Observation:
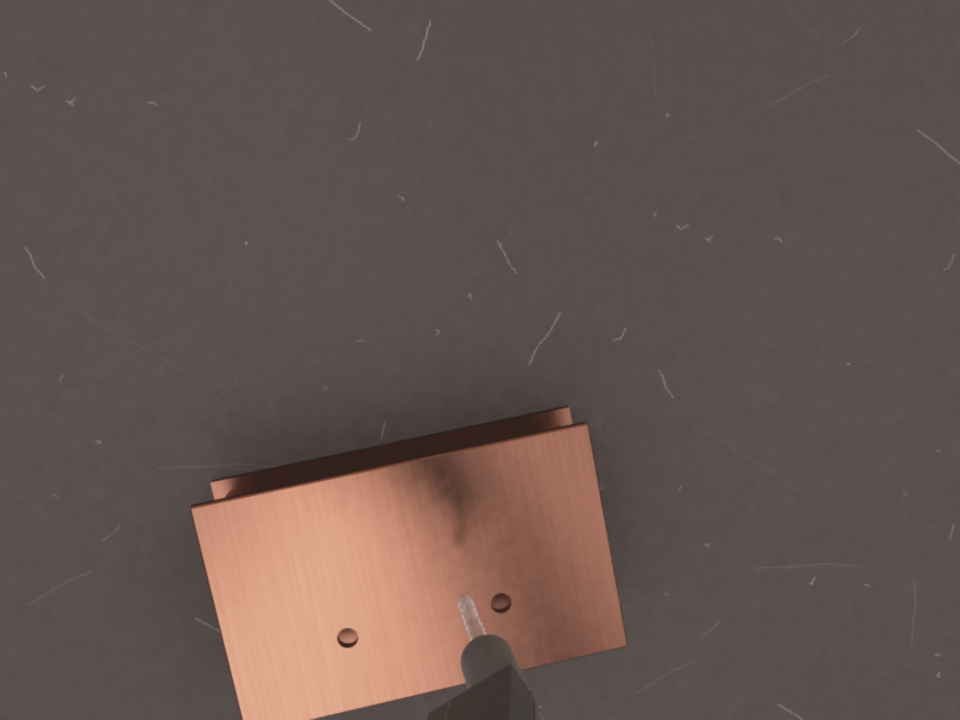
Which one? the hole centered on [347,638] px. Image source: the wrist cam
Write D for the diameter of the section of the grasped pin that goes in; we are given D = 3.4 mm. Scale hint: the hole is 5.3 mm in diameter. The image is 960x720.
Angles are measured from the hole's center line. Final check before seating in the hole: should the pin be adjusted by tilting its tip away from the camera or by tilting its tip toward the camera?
It should be adjusted by tilting its tip 2° toward the camera.
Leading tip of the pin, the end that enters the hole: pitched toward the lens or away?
Away
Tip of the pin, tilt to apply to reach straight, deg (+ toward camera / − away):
2°
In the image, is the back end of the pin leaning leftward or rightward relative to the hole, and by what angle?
Rightward, 3°
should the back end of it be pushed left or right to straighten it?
left
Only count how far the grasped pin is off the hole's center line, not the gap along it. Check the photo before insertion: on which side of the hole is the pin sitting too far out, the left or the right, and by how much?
The right, 27 mm
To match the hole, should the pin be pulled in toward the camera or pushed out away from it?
Pushed out
